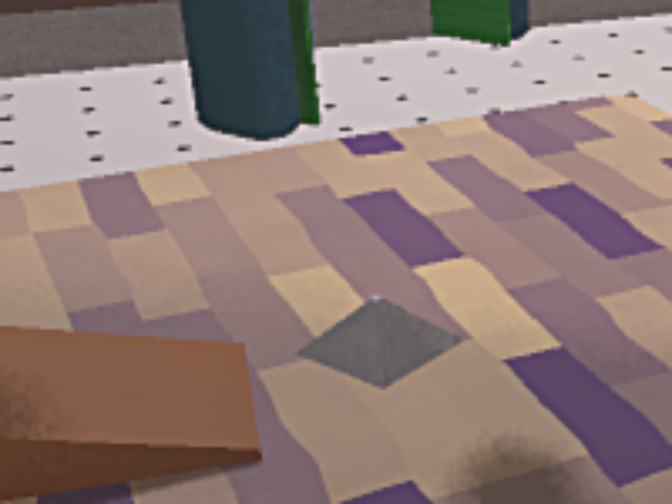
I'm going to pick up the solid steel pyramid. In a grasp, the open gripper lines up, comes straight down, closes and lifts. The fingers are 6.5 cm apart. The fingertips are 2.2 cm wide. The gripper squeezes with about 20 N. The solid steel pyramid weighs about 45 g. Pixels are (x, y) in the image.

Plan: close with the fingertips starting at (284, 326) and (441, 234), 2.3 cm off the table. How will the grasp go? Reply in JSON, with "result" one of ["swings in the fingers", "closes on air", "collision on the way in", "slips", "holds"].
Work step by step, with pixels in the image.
Way in: clear.
Between the pads: nothing. They close 0.8 cm short of it.
Answer: {"result": "closes on air"}
